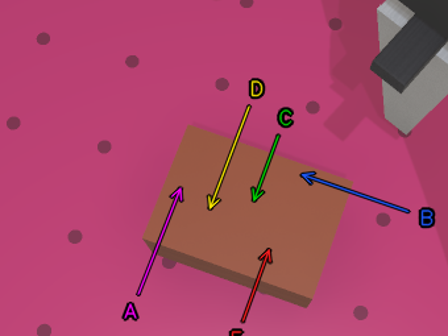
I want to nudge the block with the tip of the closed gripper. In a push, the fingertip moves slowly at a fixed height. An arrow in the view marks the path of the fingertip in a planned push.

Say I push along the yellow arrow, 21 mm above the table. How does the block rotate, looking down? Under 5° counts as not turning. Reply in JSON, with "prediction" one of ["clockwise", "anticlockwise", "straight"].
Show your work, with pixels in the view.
The push goes from (249, 106) to (210, 207).
In the view, it goes mostly down.
The center of mass is at (248, 219).
The push's line passes left of the center of mass.
Pushing down, left of the center of mass, turns it counterclockwise.
Answer: {"prediction": "anticlockwise"}
